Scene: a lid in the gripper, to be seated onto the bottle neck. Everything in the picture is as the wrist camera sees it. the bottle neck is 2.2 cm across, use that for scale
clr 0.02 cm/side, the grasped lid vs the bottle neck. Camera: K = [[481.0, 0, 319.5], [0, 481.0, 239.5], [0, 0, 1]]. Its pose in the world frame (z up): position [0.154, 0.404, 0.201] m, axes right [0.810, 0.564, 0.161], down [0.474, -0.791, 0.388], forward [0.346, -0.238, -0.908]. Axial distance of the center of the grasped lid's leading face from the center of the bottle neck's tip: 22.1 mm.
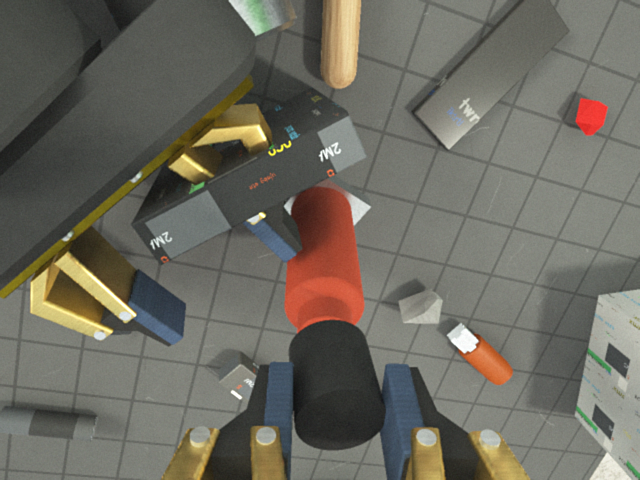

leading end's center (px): [328, 349]
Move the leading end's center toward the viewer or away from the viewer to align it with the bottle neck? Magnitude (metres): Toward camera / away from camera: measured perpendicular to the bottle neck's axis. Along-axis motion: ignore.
away, 0.018 m
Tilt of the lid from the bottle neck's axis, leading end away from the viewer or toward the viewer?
away
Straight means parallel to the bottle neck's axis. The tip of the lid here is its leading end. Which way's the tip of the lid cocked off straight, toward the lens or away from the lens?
Away
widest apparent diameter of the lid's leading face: 79 px
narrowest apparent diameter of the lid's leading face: 57 px
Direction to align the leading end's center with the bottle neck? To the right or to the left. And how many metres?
left, 0.001 m
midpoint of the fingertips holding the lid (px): [337, 391]
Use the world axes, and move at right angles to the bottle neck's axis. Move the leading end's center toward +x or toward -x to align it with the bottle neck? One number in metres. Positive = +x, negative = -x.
0.010
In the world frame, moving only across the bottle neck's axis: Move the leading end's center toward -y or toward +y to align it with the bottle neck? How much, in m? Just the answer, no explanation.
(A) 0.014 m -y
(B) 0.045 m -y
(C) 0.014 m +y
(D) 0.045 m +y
A
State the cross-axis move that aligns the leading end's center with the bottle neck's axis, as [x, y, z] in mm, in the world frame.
[10.5, -14.1, -3.6]
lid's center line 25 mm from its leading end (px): [339, 413]
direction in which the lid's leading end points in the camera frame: [-0.11, -0.53, 0.84]
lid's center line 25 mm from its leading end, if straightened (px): [330, 416]
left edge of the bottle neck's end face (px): [298, 338]
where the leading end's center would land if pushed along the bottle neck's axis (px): [326, 303]
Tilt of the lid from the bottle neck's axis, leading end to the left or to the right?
left
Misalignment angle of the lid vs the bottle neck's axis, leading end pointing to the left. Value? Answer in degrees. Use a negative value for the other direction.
6
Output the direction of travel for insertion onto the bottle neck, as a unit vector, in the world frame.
[0.00, 0.25, -0.97]
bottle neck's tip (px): [325, 337]
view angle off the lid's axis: 45 deg
